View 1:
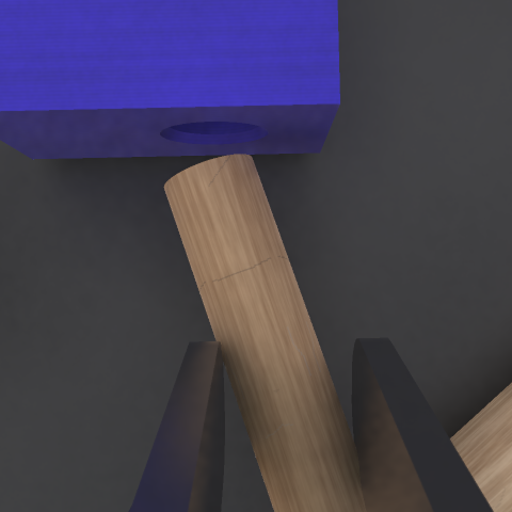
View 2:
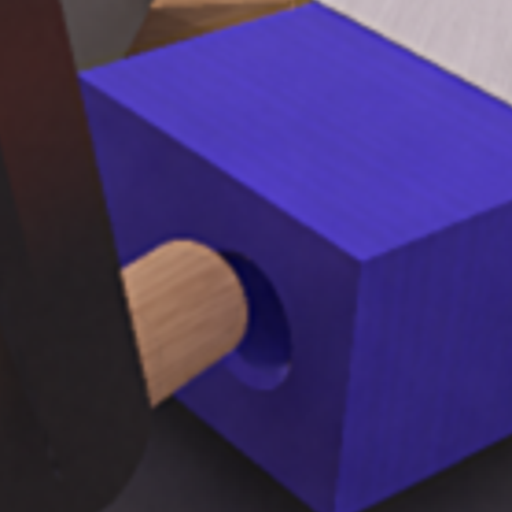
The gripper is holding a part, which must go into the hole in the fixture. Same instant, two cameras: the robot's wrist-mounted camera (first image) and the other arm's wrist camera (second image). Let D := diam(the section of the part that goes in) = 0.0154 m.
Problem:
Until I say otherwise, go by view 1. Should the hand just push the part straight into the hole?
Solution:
Not yet. Tilt the part's tail end 18° to the left and 6° away from the viewer, pivoting on its tip. Move the part 1.1 mm to the right and 5.5 mm away from the viewer. Then slide it straight in.
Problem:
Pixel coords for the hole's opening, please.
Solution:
[214, 133]
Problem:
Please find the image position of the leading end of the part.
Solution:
[208, 173]
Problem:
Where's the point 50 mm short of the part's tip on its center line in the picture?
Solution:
[311, 467]
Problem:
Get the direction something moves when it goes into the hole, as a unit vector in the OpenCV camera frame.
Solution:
[-0.02, -1.00, 0.04]
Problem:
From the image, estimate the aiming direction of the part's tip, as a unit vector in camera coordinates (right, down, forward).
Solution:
[-0.33, -0.94, 0.13]
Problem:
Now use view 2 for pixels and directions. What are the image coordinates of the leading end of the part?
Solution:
[194, 299]
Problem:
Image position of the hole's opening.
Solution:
[244, 320]
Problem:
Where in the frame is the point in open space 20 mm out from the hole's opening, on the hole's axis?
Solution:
[116, 372]
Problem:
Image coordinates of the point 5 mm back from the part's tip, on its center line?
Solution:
[171, 314]
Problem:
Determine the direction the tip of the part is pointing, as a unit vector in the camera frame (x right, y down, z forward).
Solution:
[0.60, -0.36, 0.71]
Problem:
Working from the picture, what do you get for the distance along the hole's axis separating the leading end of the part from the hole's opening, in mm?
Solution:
7.8 mm
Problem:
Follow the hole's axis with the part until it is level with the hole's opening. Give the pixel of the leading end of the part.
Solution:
[242, 280]
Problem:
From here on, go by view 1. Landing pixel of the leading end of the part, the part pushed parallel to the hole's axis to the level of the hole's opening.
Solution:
[207, 126]
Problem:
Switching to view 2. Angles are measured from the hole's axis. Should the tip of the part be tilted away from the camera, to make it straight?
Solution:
No
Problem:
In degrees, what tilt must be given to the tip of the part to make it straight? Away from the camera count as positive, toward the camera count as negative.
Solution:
-17°
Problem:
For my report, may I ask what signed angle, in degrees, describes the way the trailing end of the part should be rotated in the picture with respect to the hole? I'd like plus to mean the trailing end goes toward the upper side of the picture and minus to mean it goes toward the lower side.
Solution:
+8°
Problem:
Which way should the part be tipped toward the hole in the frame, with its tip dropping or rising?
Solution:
dropping
